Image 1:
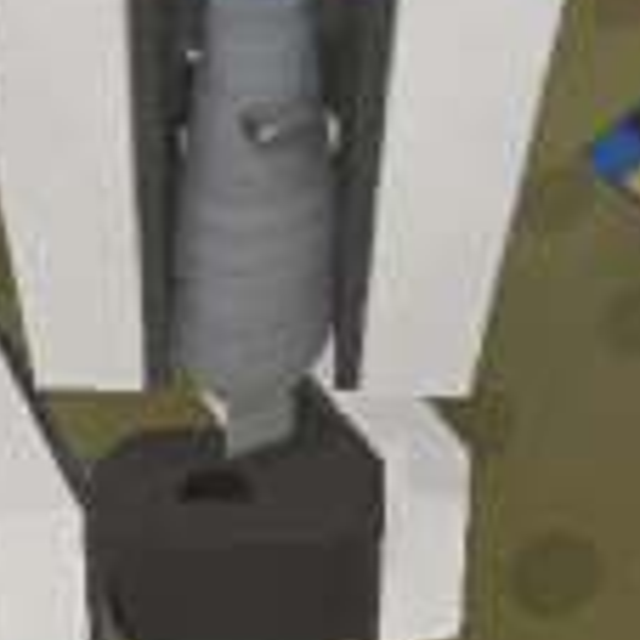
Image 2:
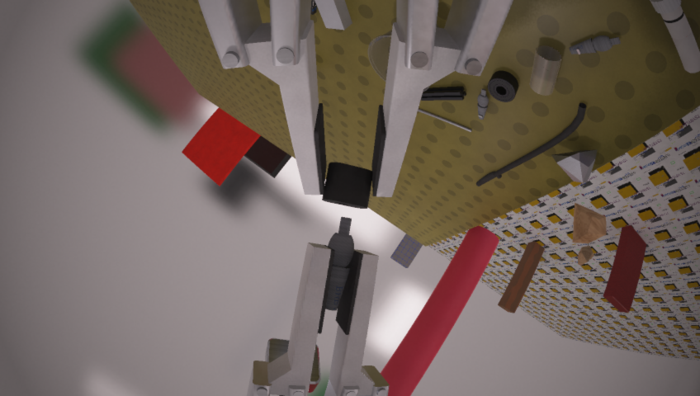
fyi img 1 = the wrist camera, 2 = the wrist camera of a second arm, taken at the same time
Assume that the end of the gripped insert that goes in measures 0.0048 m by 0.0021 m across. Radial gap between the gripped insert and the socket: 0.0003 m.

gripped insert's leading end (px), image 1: (254, 436)
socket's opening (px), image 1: (216, 486)
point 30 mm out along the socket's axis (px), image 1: (207, 192)
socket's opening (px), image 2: (342, 203)
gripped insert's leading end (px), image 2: (346, 217)
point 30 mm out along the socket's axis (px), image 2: (329, 273)
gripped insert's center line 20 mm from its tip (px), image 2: (338, 263)
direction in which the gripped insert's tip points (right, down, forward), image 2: [0.17, -0.98, 0.13]
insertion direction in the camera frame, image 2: [0.17, -0.97, 0.14]
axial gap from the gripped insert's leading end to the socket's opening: 0.54 cm
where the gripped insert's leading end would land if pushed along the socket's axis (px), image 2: (348, 204)
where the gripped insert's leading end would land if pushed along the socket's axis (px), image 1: (254, 481)

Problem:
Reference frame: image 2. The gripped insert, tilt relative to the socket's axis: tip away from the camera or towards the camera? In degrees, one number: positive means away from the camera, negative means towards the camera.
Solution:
-0.6

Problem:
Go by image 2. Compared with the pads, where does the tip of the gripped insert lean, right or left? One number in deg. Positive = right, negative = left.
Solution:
0.6

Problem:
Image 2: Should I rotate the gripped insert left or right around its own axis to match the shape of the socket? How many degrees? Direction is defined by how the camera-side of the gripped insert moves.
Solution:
24.3 deg right

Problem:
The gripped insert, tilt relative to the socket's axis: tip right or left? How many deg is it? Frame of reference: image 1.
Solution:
0.4 deg left
